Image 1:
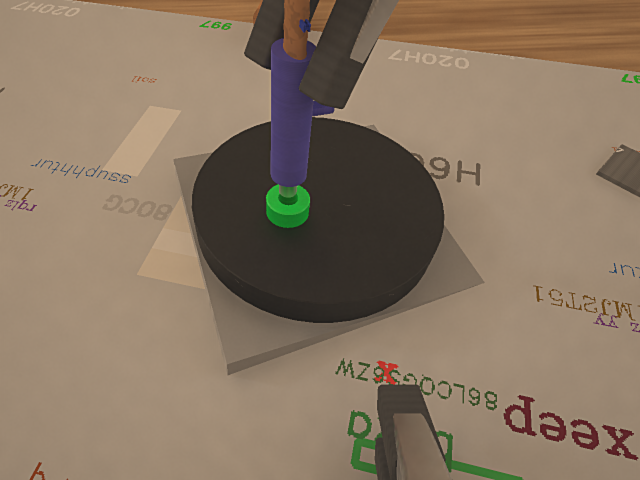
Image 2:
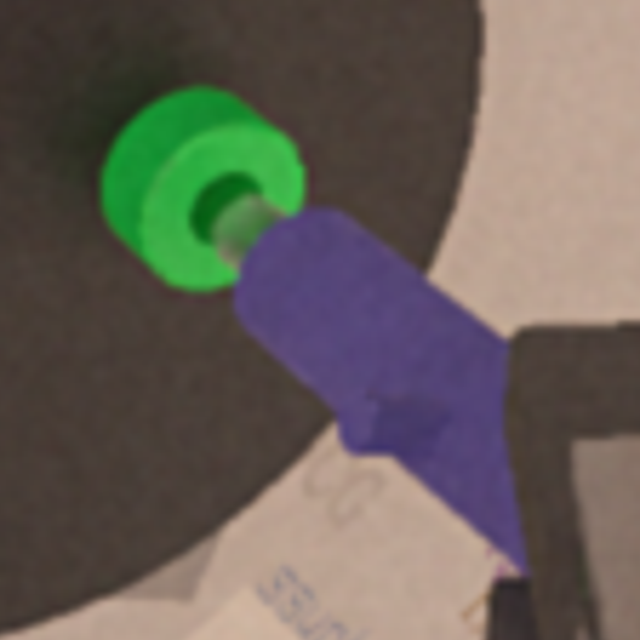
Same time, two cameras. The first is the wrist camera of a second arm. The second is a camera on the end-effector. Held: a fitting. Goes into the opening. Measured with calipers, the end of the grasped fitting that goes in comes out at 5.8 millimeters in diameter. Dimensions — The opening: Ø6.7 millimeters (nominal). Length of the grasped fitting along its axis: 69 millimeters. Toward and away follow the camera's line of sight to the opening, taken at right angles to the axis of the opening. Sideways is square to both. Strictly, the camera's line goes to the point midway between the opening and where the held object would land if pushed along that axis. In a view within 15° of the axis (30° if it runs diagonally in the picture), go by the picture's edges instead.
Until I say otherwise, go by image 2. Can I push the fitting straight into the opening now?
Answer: Yes. It's lined up and straight, so push it straight in.
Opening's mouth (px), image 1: [288, 197]
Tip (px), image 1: [287, 191]
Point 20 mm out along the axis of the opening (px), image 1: [290, 150]
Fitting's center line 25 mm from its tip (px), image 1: [290, 129]
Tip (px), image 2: [244, 229]
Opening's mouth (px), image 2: [226, 209]
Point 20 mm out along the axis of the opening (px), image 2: [371, 334]
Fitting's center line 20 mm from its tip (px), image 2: [395, 355]
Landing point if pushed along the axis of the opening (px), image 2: [226, 213]
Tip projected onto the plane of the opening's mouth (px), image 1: [287, 197]
